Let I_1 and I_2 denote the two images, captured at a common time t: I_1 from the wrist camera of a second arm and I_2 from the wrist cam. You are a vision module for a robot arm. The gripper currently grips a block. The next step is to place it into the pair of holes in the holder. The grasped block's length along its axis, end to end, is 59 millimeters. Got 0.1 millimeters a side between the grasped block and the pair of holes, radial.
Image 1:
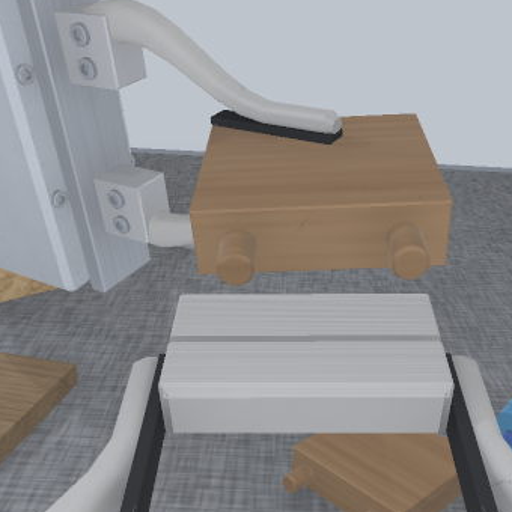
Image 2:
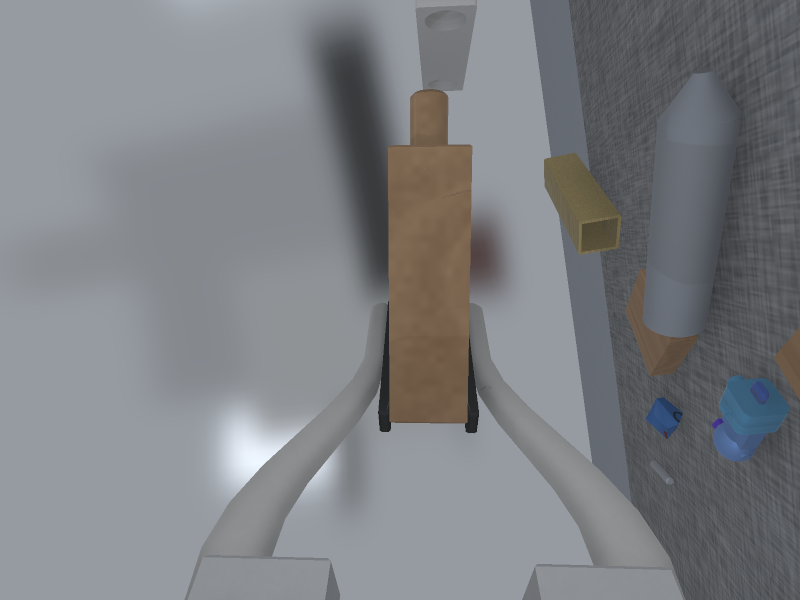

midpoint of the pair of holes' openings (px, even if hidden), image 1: [303, 318]
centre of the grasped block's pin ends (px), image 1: [322, 268]
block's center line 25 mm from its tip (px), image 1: [318, 206]
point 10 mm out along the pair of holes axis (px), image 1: [303, 286]
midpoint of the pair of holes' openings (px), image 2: [444, 58]
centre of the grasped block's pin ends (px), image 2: [427, 117]
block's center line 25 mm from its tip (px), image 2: [426, 234]
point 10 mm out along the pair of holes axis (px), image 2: [443, 109]
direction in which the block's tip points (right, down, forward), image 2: [0.00, -0.99, -0.14]
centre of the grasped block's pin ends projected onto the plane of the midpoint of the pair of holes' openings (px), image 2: [427, 65]
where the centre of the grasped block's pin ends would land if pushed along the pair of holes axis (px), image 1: [324, 301]
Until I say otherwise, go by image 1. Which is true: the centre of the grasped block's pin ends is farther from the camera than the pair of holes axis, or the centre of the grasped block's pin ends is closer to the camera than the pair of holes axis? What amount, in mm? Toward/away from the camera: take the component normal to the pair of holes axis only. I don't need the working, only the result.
3 mm closer
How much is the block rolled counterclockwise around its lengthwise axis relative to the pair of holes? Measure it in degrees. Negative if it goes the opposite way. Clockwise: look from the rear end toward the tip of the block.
-2
